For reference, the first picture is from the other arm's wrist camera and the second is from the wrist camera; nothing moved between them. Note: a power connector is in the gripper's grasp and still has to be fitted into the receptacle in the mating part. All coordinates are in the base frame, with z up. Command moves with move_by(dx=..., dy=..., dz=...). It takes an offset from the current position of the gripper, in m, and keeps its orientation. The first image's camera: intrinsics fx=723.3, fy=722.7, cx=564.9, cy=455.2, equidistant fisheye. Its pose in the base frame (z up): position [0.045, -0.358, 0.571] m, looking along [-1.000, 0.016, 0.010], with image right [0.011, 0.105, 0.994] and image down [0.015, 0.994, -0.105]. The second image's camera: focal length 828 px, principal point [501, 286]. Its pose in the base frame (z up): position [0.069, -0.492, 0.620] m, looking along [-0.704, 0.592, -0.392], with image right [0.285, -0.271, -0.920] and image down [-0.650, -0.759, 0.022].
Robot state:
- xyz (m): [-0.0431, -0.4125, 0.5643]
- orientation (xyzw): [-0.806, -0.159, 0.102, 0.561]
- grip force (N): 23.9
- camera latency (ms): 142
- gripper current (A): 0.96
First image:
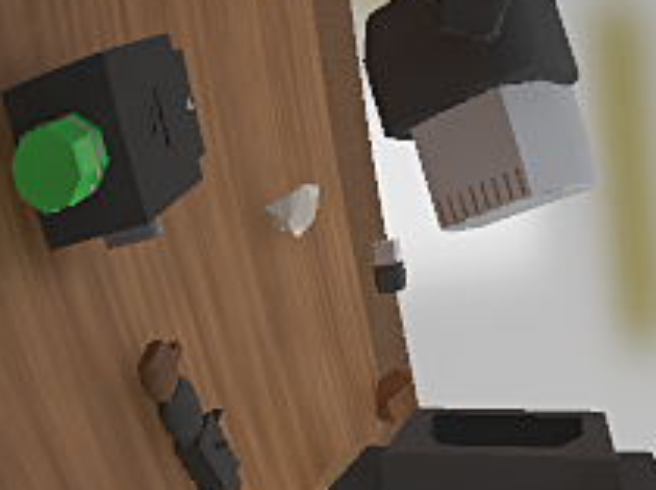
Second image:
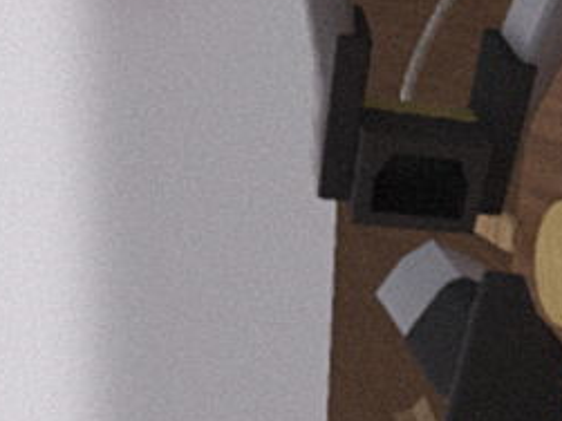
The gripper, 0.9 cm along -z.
move_by(dx=0.0000, dy=0.0000, dz=-0.0090)
